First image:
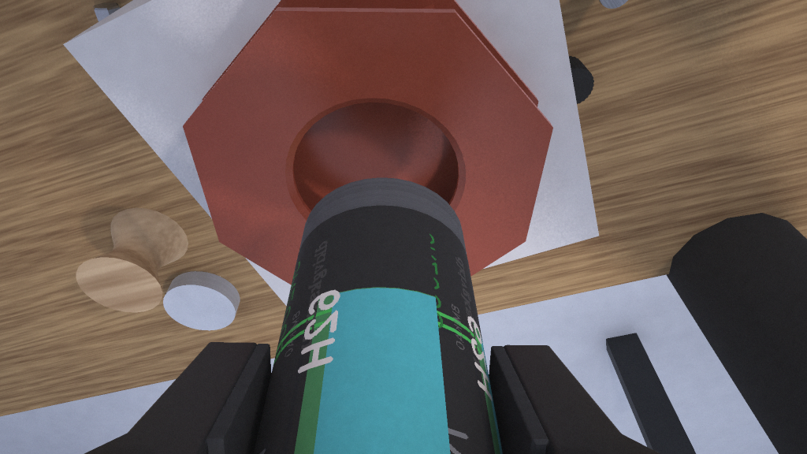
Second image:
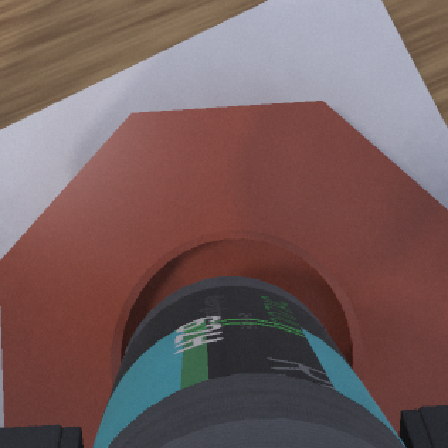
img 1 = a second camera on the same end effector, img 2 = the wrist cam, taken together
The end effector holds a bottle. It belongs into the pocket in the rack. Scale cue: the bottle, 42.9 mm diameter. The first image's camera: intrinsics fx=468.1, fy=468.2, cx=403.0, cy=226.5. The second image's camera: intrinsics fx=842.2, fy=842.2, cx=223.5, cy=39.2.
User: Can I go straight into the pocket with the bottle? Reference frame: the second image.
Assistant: Yes. It's lined up and straight, so slide it straight in.
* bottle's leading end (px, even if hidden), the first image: (383, 238)
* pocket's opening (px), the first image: (376, 182)
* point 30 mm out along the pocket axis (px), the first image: (373, 246)
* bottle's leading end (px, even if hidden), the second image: (230, 388)
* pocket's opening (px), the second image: (237, 359)
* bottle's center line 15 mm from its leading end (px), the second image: (233, 414)
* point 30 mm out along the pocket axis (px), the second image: (245, 400)
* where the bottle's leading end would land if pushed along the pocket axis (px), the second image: (225, 355)
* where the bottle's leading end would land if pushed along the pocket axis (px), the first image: (384, 185)
